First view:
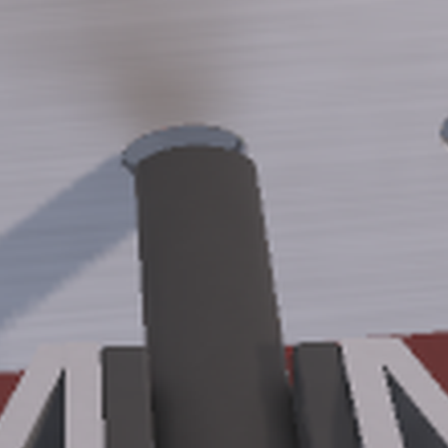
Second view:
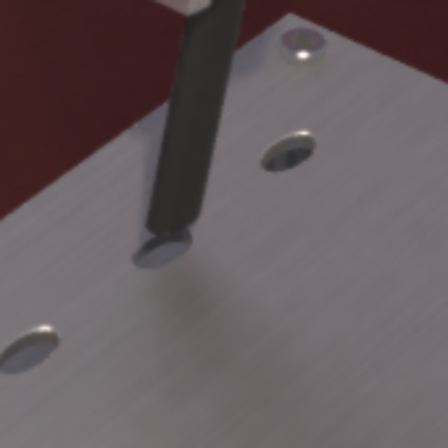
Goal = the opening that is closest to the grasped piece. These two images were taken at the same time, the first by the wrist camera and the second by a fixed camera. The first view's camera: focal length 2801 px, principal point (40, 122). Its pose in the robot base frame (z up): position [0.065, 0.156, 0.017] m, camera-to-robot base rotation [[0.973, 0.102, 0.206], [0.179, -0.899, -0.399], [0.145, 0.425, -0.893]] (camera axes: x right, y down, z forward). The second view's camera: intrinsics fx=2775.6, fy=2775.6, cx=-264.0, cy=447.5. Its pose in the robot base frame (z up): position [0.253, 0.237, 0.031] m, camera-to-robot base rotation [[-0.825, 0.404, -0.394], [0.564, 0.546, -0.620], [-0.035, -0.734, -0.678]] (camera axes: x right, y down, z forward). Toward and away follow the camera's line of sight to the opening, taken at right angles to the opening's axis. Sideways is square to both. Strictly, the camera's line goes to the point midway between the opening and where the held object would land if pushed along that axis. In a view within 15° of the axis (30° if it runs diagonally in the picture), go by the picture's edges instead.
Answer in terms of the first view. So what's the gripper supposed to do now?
Tilt the grasped piece's back end 8° right and 4° farther from the camera, pivoting on its leading end. Move the grasped piece 0.8 mm farther from the camera. Then push it straight in.
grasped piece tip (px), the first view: (195, 169)
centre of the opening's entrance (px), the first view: (183, 155)
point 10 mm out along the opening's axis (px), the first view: (216, 231)
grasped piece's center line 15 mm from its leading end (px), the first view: (208, 289)
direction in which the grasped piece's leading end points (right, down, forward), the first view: [0.00, -0.42, 0.91]
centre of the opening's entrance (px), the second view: (163, 247)
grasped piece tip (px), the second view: (173, 220)
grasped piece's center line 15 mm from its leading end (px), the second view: (201, 79)
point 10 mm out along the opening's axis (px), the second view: (170, 161)
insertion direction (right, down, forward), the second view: [0.03, 0.73, 0.68]
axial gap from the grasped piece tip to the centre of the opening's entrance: 3.6 mm
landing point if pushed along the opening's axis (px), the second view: (170, 250)
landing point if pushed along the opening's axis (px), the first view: (183, 143)
